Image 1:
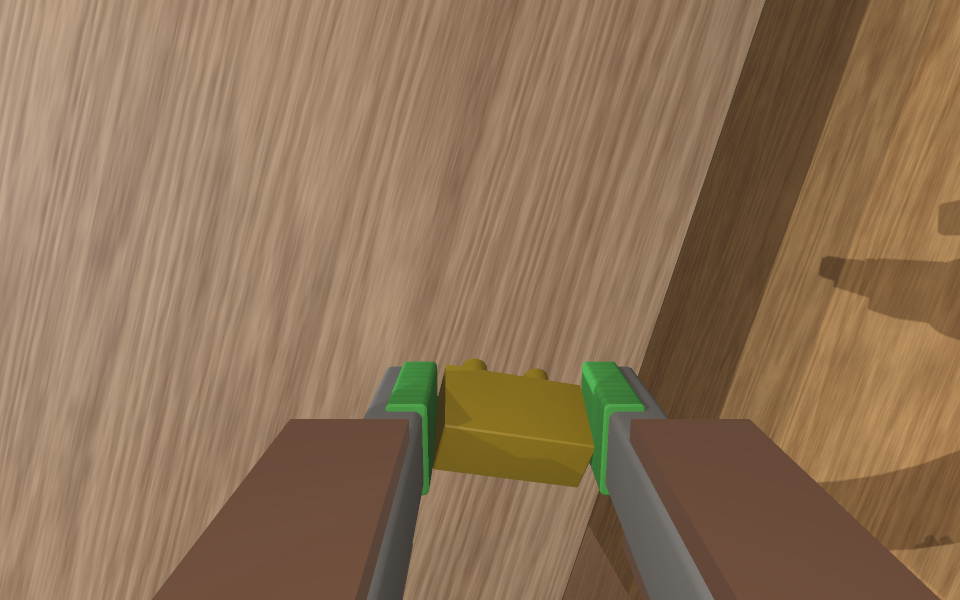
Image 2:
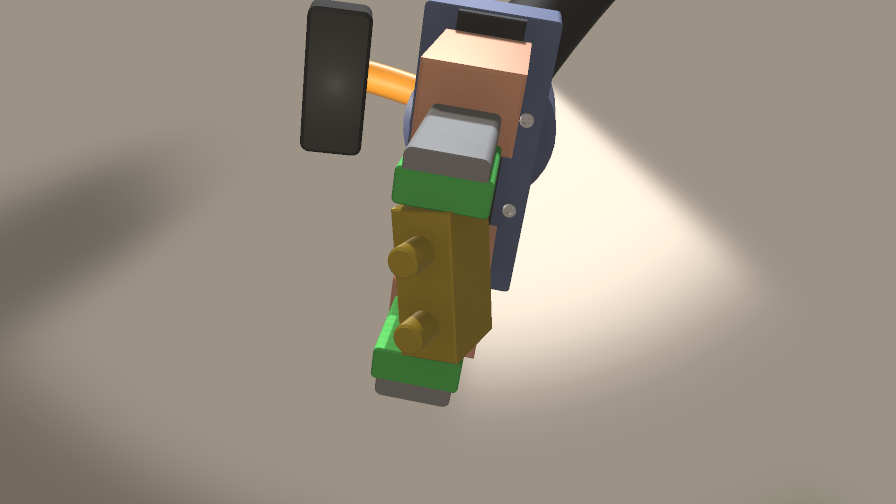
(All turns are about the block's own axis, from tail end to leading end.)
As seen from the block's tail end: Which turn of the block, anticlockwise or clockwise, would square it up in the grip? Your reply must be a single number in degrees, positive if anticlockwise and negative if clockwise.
13.2
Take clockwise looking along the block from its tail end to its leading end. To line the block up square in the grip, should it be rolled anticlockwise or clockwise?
anticlockwise
